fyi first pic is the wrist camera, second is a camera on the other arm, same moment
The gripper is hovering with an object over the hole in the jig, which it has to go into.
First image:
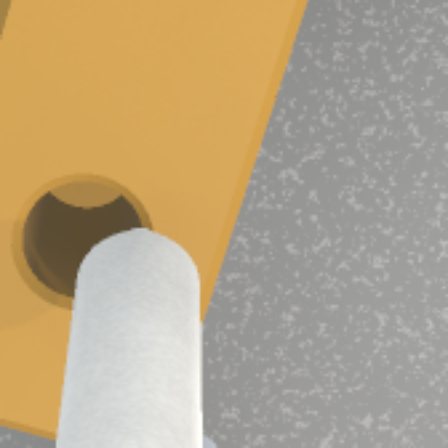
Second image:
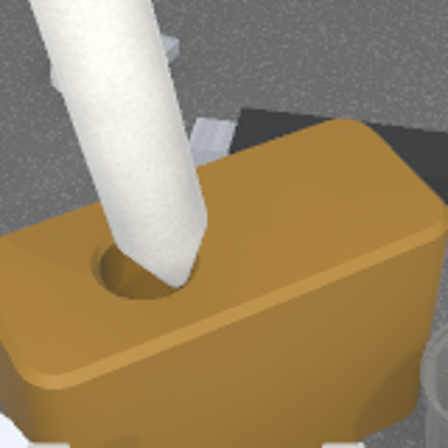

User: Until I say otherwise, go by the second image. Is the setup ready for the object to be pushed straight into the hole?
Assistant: Not yet. Tilt the object's back end 9 deg right and 4 deg farther from the camera, pivoting on its tip. Move the object 0.0050 m left and 0.0054 m farther from the camera. Then slide it straight in.
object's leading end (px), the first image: (140, 240)
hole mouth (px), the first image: (82, 243)
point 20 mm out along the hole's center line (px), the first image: (80, 287)
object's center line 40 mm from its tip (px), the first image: (132, 395)
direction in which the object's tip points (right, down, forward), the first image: [0.04, -0.43, 0.90]
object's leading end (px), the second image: (176, 277)
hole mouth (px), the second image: (145, 259)
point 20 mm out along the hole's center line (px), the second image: (137, 169)
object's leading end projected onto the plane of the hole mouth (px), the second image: (176, 281)
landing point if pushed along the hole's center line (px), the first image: (140, 239)
